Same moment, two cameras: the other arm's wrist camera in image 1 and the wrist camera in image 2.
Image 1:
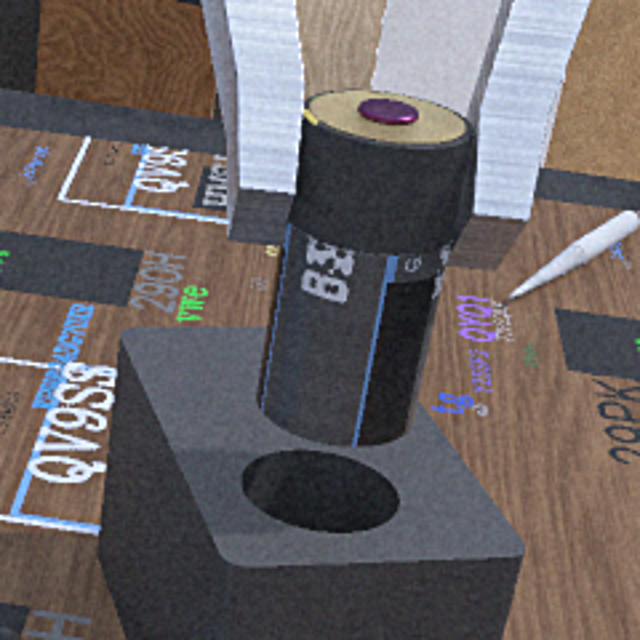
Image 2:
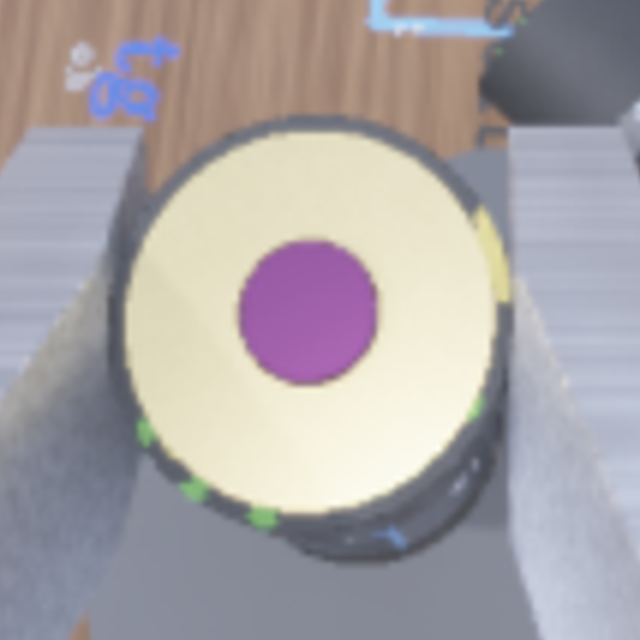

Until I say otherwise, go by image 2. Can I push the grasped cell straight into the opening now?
Yes. It's lined up and straight, so push it straight in.
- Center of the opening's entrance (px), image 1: (319, 489)
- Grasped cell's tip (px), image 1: (334, 409)
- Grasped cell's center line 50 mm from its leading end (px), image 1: (387, 116)
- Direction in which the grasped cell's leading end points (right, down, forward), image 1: [-0.09, 0.86, 0.49]
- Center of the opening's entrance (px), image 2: (364, 415)
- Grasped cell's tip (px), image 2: (355, 399)
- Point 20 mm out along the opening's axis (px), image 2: (352, 392)
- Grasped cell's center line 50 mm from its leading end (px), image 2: (309, 313)
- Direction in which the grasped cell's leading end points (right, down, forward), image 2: [0.00, 0.38, 0.92]
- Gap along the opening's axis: 15 mm
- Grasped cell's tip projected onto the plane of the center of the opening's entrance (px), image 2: (364, 417)
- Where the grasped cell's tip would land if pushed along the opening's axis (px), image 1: (320, 489)

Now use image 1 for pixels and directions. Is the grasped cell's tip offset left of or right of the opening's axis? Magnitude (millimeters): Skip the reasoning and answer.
0 mm
